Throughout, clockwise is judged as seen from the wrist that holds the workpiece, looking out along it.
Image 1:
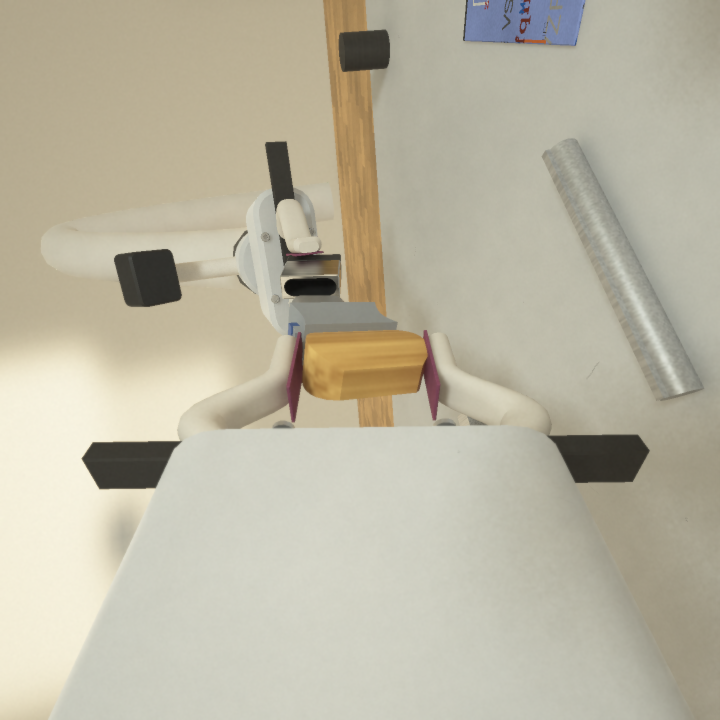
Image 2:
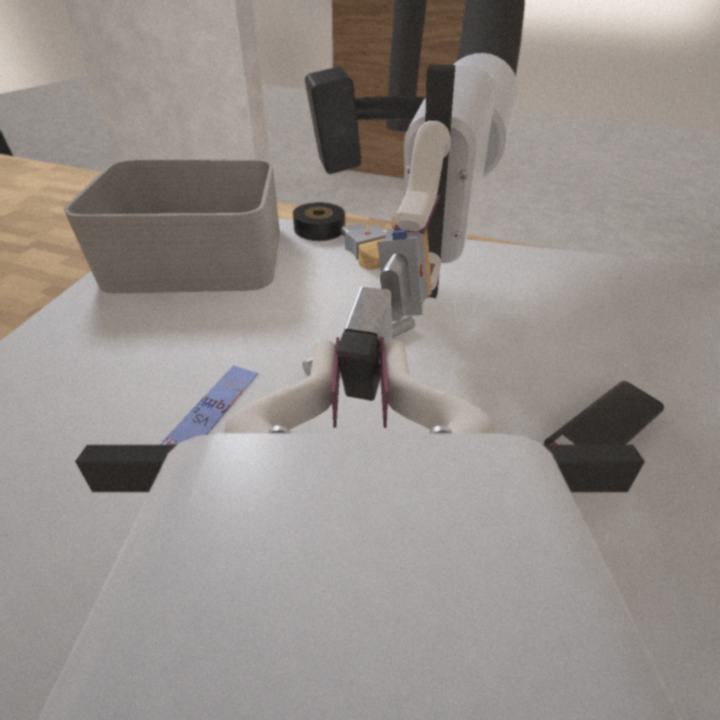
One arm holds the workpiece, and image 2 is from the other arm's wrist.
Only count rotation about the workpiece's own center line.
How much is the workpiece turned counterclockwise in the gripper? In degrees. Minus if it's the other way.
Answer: -10
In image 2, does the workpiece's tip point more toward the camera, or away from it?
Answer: Toward
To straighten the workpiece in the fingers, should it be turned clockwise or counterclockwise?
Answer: Counterclockwise
